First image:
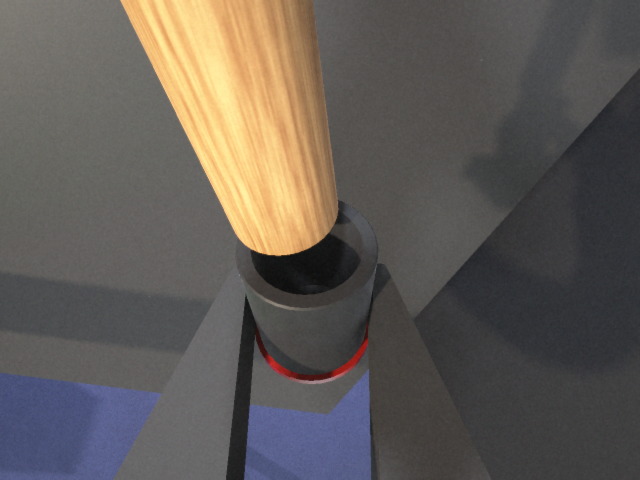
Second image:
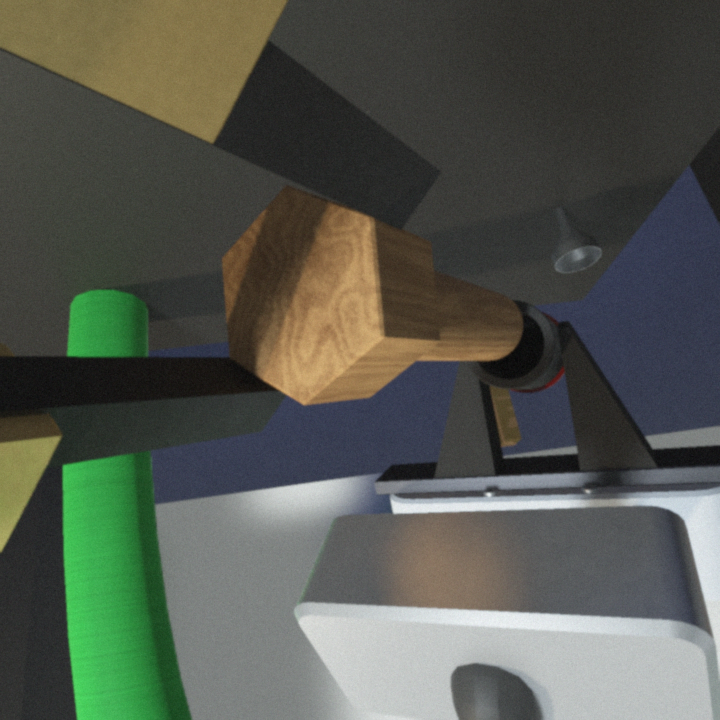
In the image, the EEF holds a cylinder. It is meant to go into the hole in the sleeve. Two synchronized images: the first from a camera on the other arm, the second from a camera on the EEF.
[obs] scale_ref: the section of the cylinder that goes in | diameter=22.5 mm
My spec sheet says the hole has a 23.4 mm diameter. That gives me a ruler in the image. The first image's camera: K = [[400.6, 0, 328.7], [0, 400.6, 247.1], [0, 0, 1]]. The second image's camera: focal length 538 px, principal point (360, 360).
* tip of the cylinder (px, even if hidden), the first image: (286, 216)
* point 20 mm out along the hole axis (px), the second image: (494, 339)
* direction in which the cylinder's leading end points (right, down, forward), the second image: [0.52, 0.00, 0.85]
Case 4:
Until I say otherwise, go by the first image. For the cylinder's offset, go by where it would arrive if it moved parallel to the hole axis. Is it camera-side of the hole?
No.
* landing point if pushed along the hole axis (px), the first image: (287, 221)
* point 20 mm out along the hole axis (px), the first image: (301, 175)
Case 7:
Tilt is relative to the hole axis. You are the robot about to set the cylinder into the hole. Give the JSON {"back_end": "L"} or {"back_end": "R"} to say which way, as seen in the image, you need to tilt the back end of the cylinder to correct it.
{"back_end": "R"}
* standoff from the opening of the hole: 1.6 mm
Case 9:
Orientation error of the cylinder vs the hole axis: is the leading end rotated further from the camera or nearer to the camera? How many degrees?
further, 1°
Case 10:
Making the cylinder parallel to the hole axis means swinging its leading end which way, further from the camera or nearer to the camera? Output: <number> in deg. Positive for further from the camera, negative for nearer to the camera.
-1
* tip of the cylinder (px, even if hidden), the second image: (490, 326)
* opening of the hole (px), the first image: (307, 245)
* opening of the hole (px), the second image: (507, 344)
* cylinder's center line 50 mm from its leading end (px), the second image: (428, 316)
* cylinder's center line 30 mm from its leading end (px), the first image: (250, 94)
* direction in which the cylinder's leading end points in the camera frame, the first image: [0.10, 0.56, 0.82]
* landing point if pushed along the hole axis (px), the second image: (491, 327)
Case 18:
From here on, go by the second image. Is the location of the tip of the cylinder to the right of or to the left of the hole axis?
left
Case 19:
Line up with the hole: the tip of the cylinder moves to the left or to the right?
right
